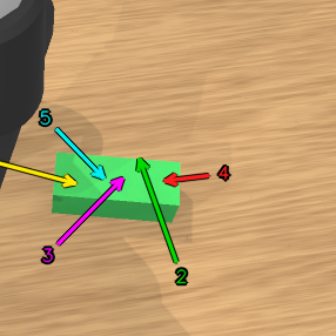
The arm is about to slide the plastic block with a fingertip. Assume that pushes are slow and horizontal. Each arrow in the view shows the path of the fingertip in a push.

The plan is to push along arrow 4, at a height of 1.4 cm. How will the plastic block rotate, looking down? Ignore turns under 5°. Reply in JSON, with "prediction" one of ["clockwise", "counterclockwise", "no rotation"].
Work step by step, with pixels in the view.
The push goes from (207, 175) to (165, 180).
In the view, it goes mostly left.
The center of mass is at (114, 188).
The push's line passes through the center of mass.
Pushing left, through the center of mass, slides it with almost no turn.
Answer: {"prediction": "no rotation"}
